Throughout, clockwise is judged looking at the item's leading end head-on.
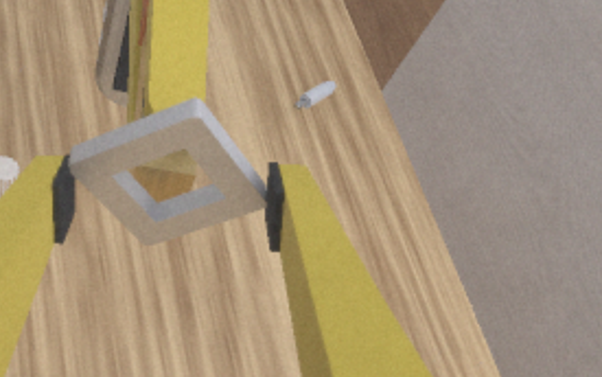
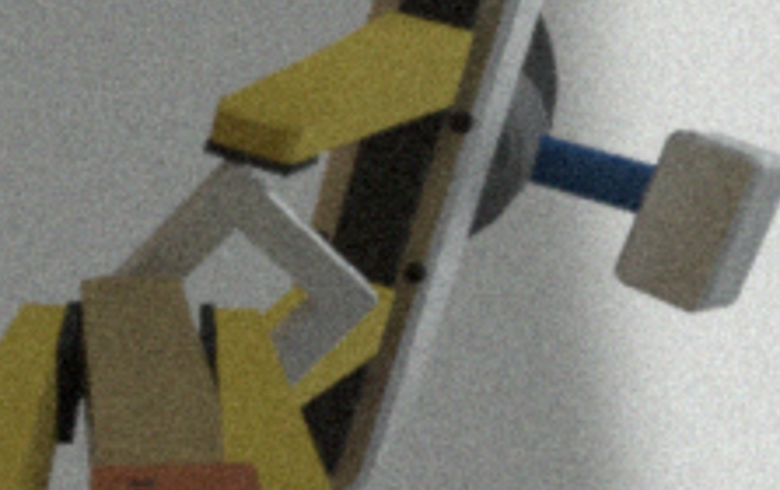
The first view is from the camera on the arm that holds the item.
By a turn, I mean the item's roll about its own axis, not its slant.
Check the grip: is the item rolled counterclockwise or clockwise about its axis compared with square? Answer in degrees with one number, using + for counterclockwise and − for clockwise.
-31
